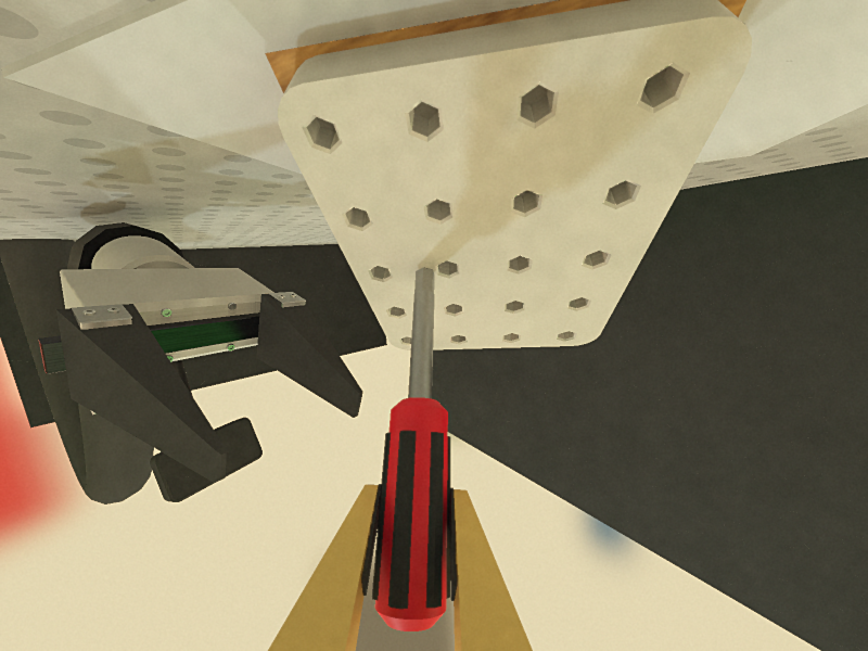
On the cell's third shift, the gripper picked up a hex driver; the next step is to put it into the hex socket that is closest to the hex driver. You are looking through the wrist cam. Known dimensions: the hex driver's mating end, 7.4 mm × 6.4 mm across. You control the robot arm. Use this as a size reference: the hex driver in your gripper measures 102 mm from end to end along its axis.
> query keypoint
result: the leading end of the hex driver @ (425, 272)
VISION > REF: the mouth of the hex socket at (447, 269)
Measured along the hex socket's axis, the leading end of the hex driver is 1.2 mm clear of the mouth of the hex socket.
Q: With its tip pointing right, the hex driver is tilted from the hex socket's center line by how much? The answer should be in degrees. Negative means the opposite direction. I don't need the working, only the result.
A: -1
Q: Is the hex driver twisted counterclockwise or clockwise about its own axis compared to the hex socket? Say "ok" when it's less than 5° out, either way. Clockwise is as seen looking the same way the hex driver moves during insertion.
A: ok
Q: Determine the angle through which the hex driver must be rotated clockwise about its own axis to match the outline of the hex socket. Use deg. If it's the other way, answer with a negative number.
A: 2
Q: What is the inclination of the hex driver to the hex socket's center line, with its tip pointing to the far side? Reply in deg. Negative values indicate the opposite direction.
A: -6
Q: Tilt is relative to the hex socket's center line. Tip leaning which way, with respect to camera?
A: Toward the camera.
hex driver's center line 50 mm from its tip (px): (419, 407)
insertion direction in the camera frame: [0.05, -0.85, 0.52]
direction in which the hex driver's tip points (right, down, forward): [0.03, -0.91, 0.42]
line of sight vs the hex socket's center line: 49°
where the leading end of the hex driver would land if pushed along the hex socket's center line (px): (425, 269)
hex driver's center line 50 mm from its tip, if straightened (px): (416, 402)
